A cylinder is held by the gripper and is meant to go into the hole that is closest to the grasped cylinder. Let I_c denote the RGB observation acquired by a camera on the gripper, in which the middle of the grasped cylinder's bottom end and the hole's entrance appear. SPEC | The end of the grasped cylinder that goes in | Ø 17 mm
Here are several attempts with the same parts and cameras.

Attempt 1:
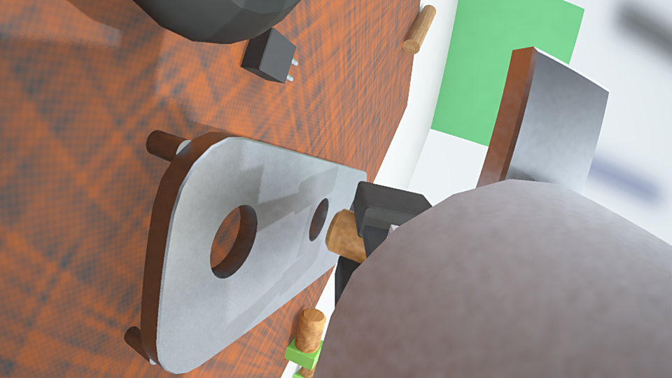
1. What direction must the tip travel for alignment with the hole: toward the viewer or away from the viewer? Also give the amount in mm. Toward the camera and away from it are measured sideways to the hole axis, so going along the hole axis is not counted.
away, 2.7 mm
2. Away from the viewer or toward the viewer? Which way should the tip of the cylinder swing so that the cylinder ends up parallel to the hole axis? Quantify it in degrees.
away, 2°
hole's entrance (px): [319, 219]

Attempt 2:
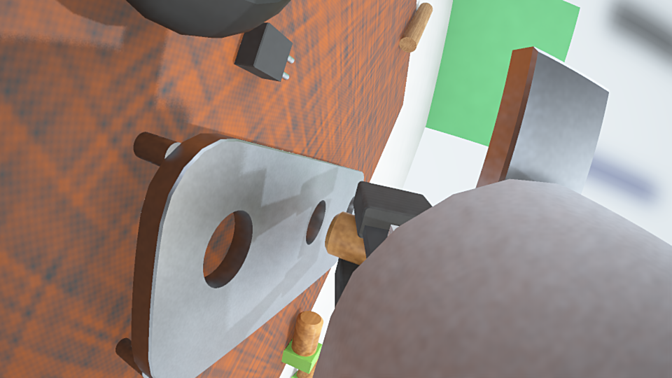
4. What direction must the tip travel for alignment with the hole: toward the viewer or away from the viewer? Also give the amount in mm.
toward, 1.6 mm
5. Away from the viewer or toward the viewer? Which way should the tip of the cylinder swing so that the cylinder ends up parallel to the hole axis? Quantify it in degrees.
0°
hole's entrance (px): [316, 222]
